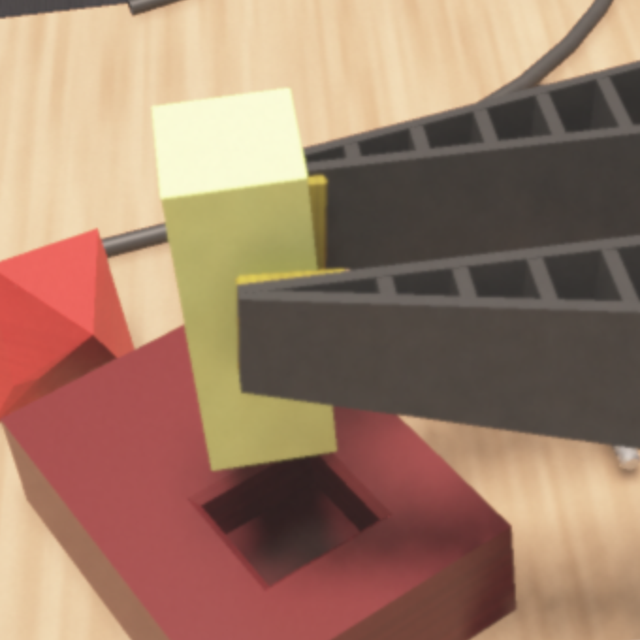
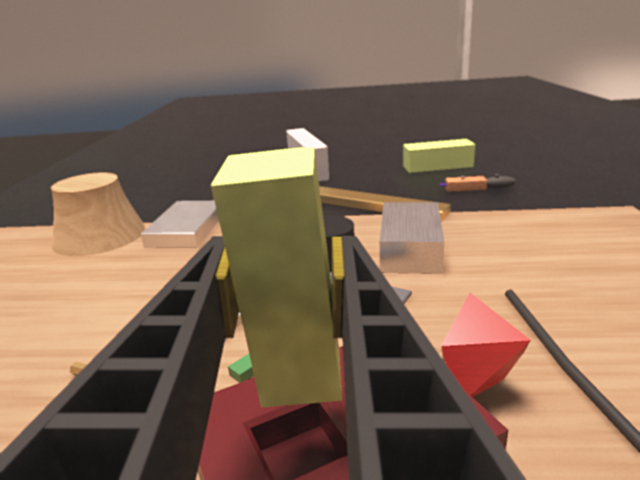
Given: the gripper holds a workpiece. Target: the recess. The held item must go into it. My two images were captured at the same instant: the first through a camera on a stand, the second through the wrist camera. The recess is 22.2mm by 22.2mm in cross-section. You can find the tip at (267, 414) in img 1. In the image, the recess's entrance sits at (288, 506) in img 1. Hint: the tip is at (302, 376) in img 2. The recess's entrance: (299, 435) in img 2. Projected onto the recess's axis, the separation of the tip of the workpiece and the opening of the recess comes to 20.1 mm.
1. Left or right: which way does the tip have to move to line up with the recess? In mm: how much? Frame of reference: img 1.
Right, 0.6 mm
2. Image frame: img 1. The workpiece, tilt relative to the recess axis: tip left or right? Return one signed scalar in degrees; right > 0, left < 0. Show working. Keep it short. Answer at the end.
Tip at (267, 414)
50 mm back along its center line: (233, 184)
If it were straight, that would be at (223, 173)
The difference has a component of 8.1 px right
At about 7.03 px/mm, that's 8.1 / 7.03 = 1.2 mm
Its rear end leans asin(1.2 / 50) = 1° that way, so its tip points left
=> -1
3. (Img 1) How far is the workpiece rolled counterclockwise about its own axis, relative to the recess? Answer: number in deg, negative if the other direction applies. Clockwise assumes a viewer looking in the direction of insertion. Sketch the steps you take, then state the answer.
Across its tip, its midline runs from (206, 423) to (328, 405)
Matched to the recess, that would run from (215, 443) to (318, 386)
So it's rolled about 26° clockwise
=> -26
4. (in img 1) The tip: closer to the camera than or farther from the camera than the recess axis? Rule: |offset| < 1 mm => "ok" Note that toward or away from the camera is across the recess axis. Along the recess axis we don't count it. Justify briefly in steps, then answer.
Img 1: tip at (267, 414), recess at (288, 506)
Img 2: tip at (302, 376), recess at (299, 435)
Let g be the gap along the axis, d the offset away from img 1's camera, and s the offset to the right in img 1
s ≈ -0.6 mm
In img 1 it looks 15.2 mm out along the axis: 0.66 g + 0.75 d = 15.2
In img 2 it looks 2.5 mm across the axis (right is positive): 0.99 d - 0.1 s = 2.5
Solving: g = 20.2 mm, d = 2.5 mm
=> Farther
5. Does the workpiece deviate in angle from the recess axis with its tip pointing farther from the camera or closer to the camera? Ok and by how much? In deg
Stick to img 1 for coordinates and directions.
Farther, 3°
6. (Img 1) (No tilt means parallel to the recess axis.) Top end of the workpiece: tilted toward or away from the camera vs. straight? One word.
toward
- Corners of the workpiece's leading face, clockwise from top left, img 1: (201, 378), (320, 360), (336, 451), (211, 471)
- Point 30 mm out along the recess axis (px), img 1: (265, 381)
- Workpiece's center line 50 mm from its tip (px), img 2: (272, 199)
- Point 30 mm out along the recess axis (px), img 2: (290, 347)
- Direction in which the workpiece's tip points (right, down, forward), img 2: [0.12, 0.89, 0.43]
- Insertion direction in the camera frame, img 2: [0.06, 0.91, 0.41]
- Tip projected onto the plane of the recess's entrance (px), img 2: (308, 433)
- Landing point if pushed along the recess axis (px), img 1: (282, 496)
